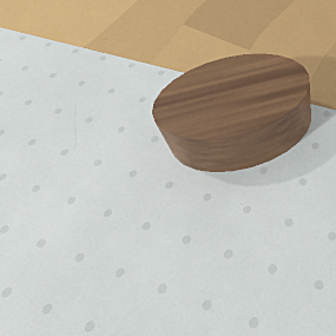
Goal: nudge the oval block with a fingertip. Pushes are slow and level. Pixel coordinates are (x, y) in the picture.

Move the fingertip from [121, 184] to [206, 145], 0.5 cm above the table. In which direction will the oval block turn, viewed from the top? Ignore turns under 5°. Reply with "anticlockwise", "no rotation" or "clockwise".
no rotation
